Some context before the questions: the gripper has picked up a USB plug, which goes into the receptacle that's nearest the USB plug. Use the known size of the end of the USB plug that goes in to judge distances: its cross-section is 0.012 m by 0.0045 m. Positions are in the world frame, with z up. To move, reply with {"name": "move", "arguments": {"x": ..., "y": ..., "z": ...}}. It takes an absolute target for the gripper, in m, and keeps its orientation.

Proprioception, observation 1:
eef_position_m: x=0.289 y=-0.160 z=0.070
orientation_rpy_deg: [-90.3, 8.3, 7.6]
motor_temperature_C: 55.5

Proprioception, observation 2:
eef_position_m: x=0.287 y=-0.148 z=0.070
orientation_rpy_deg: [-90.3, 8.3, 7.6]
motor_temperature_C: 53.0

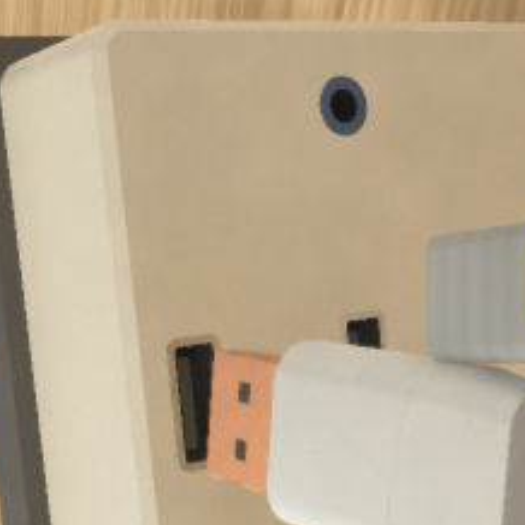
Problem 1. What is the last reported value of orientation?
[-90.3, 8.3, 7.6]
